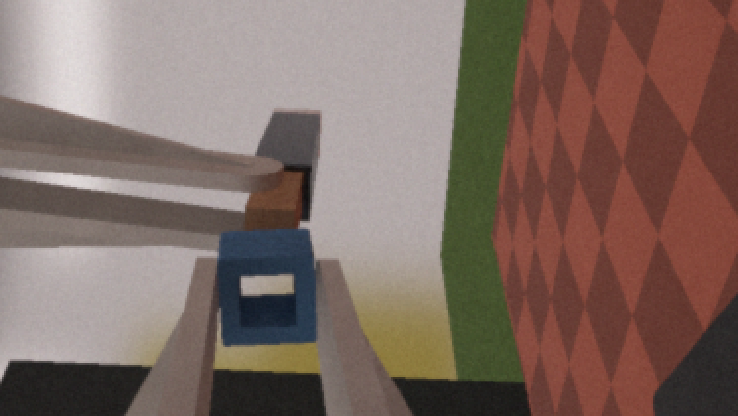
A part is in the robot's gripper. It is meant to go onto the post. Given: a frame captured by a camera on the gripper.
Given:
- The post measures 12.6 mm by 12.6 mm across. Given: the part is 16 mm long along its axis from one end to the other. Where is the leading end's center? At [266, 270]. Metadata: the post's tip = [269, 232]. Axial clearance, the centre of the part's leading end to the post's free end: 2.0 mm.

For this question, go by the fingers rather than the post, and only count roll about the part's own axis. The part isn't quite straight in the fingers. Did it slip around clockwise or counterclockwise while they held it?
It slipped around counterclockwise, 4 degrees.
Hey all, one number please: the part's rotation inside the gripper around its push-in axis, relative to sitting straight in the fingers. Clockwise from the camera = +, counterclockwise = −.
-4°
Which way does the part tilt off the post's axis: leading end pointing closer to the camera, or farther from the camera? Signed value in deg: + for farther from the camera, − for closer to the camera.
-1
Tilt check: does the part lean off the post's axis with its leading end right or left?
left
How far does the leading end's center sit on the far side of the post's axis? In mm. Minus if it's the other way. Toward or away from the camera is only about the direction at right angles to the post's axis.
9
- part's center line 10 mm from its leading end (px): [267, 289]
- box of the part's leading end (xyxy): [219, 227, 312, 311]
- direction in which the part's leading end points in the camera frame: [0.00, -0.25, 0.97]
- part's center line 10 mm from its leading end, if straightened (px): [262, 287]
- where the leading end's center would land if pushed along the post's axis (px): [267, 266]
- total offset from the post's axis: 9 mm
